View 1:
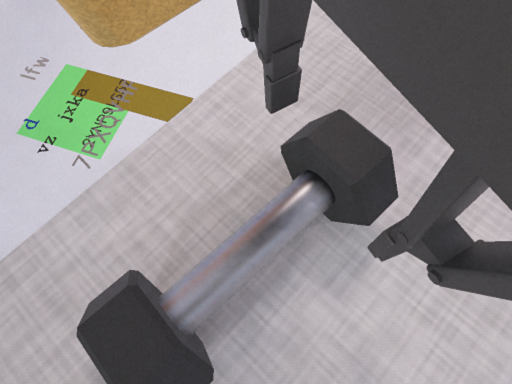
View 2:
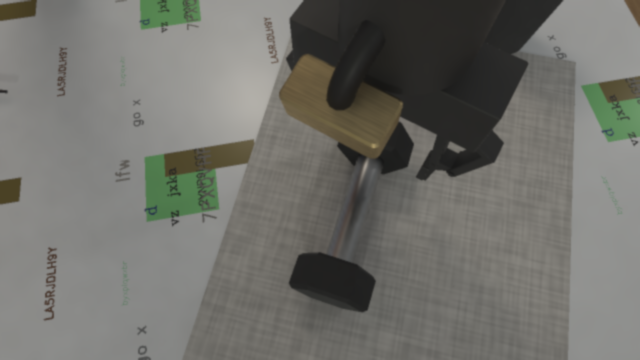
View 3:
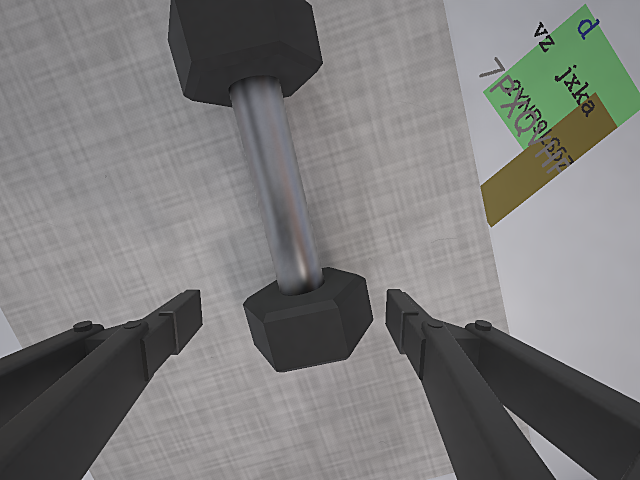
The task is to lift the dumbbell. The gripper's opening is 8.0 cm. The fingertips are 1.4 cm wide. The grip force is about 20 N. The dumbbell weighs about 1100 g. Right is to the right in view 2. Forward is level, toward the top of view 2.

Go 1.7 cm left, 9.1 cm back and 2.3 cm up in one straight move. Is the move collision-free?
Yes
